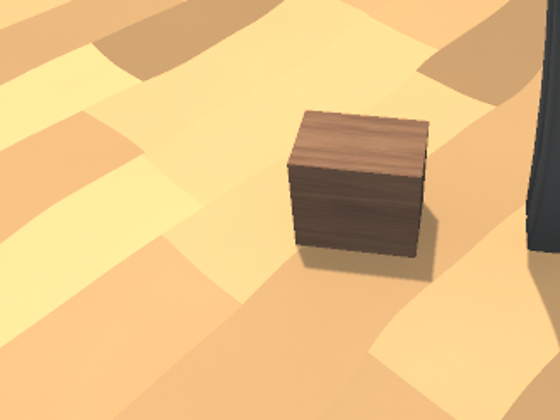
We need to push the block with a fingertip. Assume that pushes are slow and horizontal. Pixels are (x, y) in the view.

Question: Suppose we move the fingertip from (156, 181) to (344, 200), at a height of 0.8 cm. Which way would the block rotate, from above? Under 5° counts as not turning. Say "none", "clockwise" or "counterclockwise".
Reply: none
